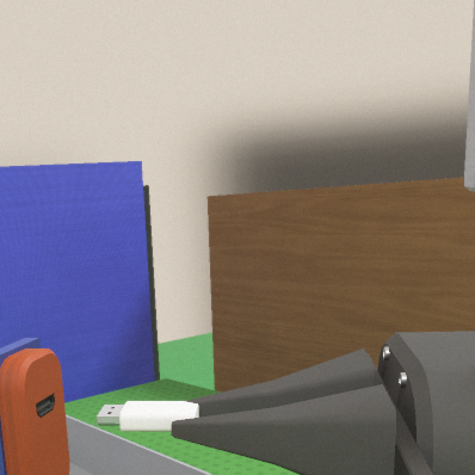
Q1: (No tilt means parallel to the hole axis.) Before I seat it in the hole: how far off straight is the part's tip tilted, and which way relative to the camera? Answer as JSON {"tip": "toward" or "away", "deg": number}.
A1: {"tip": "toward", "deg": 9}

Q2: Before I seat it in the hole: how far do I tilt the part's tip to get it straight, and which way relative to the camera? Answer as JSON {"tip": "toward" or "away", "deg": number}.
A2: {"tip": "away", "deg": 9}

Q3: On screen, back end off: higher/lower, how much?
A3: Higher, 2°

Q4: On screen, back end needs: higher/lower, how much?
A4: Lower, 2°

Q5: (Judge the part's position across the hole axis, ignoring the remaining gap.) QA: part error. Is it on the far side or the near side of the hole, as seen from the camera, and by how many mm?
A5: Far side, 4.6 mm

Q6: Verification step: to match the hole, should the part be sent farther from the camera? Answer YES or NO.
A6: NO

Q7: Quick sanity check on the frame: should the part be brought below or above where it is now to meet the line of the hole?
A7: Above
